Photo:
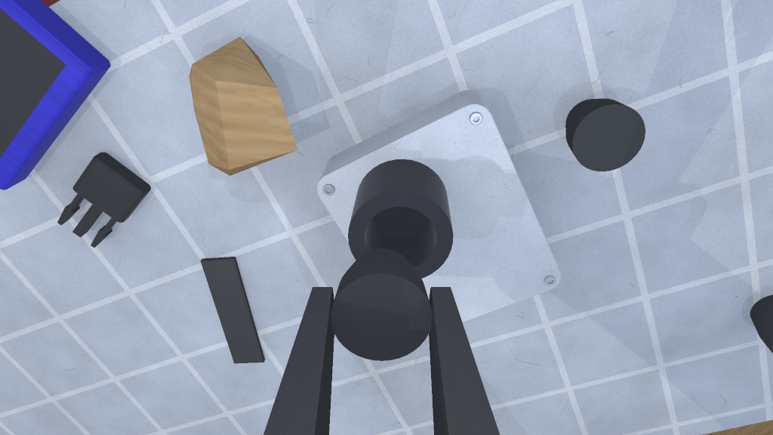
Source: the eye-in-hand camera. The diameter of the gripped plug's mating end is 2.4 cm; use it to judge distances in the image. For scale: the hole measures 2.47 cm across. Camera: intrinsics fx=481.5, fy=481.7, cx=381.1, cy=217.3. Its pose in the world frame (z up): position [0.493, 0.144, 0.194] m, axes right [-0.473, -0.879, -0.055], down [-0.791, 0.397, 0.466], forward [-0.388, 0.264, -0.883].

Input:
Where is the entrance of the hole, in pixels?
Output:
(400, 238)
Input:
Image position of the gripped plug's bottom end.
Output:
(381, 276)
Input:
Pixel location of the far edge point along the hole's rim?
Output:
(398, 268)
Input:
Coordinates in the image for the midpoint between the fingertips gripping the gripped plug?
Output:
(381, 298)
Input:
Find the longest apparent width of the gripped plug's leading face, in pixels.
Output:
62
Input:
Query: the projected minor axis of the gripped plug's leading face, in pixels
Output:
55
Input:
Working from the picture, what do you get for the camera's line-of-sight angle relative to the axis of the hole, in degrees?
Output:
30
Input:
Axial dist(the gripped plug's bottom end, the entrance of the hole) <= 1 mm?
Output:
No
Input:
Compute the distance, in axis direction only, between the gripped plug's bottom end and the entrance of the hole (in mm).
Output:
26.6
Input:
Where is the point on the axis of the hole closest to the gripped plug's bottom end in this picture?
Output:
(398, 284)
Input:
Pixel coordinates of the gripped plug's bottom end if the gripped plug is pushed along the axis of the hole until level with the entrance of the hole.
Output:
(385, 231)
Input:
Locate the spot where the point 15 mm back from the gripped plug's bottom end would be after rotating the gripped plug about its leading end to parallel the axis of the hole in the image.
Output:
(378, 309)
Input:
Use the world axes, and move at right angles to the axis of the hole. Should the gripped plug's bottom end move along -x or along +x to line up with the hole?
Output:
-x
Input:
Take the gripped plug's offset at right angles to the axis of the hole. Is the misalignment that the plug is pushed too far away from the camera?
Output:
No
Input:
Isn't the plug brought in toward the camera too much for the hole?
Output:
Yes
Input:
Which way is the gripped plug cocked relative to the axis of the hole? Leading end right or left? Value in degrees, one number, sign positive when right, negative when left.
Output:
-3
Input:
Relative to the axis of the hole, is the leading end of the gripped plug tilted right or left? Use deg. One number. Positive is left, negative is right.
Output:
3
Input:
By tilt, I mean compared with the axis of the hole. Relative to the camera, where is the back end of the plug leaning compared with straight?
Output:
Toward the camera
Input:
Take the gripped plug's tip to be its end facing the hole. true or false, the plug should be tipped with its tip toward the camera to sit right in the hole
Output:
true
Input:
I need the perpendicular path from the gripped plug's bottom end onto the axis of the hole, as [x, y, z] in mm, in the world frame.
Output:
[-4.7, -3.1, 0.0]
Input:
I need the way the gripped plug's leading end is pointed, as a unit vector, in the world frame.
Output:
[-0.07, 0.10, -0.99]
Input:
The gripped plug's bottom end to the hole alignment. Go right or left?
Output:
Right
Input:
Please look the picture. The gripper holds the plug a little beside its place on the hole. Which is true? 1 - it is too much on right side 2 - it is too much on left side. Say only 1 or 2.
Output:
2
